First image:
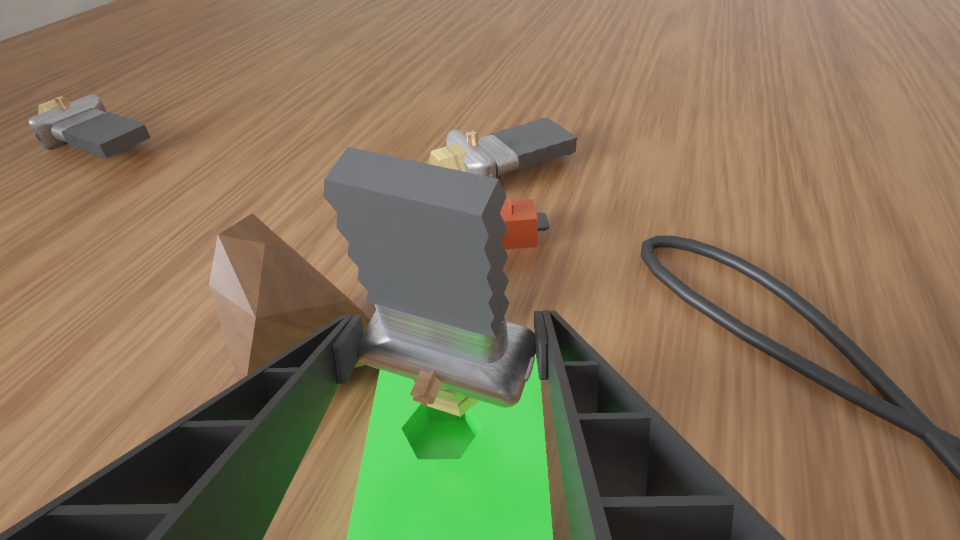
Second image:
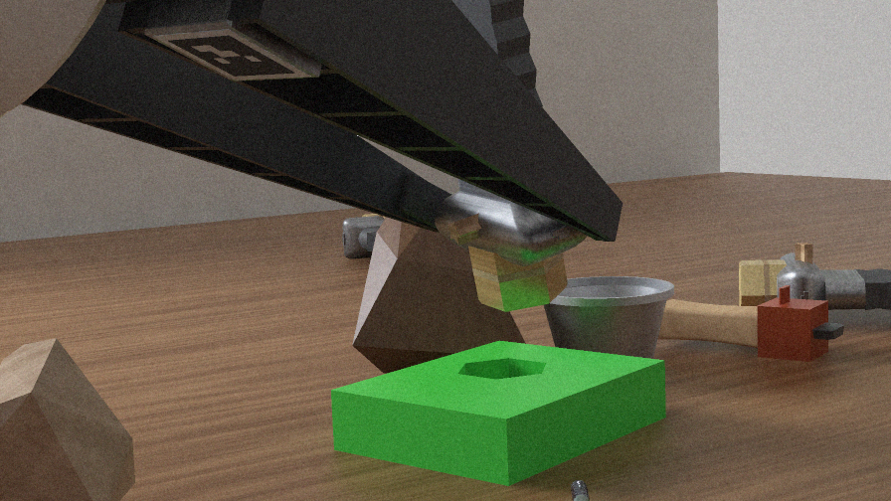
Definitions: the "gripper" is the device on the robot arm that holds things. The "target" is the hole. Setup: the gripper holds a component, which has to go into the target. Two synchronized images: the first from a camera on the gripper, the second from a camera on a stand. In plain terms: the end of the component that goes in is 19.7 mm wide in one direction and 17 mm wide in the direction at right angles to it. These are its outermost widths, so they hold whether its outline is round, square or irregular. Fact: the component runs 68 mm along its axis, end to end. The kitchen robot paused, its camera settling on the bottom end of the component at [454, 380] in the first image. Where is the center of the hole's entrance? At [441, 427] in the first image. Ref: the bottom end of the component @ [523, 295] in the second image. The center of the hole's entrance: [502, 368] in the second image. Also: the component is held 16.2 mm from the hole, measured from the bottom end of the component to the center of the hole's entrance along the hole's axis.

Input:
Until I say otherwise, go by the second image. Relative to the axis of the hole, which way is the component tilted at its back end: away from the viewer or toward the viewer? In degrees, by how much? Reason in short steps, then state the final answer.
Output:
If it were straight, the component would be seen about 81° from end-on
It's seen about 70° from end-on
Its back end leans 81 - 70 = 11° toward the viewer, so its tip points away from the viewer
Answer: Toward, 11°
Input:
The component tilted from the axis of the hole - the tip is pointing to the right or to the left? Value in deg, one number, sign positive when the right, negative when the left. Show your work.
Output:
Tip at [523, 295]
50 mm back along its center line: [482, 70]
If it were straight, that would be at [515, 63]
The difference has a component of 33.0 px to the left
At about 4.79 px/mm, that's 33.0 / 4.79 = 6.9 mm
Its back end leans asin(6.9 / 50) = 8° that way, so its tip points to the right
Answer: 8
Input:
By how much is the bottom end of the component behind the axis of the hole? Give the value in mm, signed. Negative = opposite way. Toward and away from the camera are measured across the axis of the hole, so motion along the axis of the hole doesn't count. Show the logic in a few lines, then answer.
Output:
The second image: tip at [523, 295], hole at [502, 368]
The first image: tip at [454, 380], hole at [441, 427]
Let g be the gap along the axis, d the offset away from the second image's camera, and s the offset to the right in the second image
s ≈ 5.2 mm
In the second image it looks 15.6 mm out along the axis: 0.98 g + 0.22 d = 15.6
In the first image it looks 10.3 mm out along the axis: 0.56 g + 0.75 d + 0.35 s = 10.3
Solving: g = 16.1 mm, d = -0.7 mm
Answer: -0.7
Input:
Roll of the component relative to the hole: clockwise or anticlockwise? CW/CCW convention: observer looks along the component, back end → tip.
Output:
Clockwise
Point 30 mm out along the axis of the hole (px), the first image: [428, 351]
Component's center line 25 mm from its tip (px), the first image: [443, 328]
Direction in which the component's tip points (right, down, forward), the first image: [0.04, 0.59, 0.81]
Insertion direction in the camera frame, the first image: [0.04, 0.76, 0.65]
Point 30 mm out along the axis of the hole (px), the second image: [497, 232]
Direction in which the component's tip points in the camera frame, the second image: [0.19, 0.94, 0.29]
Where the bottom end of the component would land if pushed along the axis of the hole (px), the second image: [526, 368]
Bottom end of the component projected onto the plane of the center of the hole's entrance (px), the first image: [459, 418]
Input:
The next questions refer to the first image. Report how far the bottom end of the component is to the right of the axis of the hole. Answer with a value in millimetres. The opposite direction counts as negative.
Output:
5.0
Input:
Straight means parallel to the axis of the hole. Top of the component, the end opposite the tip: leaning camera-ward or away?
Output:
Camera-ward
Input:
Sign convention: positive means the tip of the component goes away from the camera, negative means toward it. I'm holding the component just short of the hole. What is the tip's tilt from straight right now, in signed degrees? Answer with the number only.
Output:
13
